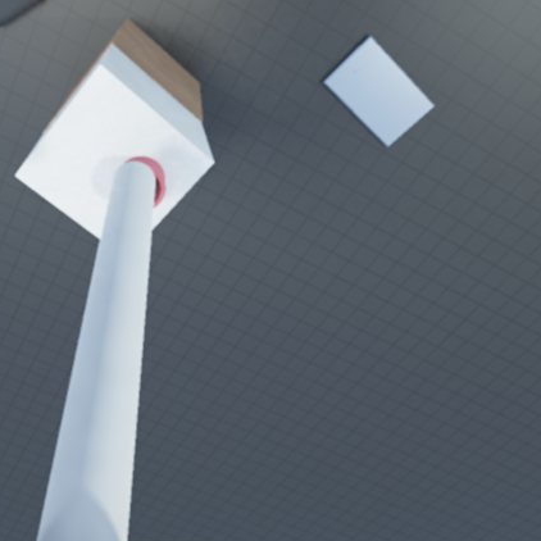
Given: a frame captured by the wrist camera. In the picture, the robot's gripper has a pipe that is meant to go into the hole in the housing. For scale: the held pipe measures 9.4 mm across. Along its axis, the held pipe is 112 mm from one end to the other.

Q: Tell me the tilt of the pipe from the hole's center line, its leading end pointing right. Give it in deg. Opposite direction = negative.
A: 2
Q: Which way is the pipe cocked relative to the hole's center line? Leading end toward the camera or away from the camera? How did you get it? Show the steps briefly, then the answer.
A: If it were straight, the pipe would be seen about 19° from end-on
It's seen about 28° from end-on
Its tail end leans 28 - 19 = 9° away from the camera, so its leading end points toward the camera
So: toward
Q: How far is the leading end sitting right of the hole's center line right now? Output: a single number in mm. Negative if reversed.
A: -1.7
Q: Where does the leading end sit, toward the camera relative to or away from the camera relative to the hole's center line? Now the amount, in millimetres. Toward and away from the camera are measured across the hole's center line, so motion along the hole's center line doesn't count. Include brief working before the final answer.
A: Leading end at (134, 180), hole at (140, 189)
Gap along the axis ≈ 21.6 mm
Pushed straight in, it lands at (136, 153)
Its miss has a component of 35.5 px toward the camera
Scale that way ≈ 3.71 px/mm
Offset = 35.5 / 3.71 = 9.6 mm
So: toward, 9.6 mm
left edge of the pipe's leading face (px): (113, 178)
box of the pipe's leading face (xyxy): [113, 161, 155, 199]
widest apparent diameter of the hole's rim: 41 px
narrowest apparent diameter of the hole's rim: 39 px
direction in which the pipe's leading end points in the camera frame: [0.04, -0.59, 0.81]
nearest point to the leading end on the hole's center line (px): (139, 221)
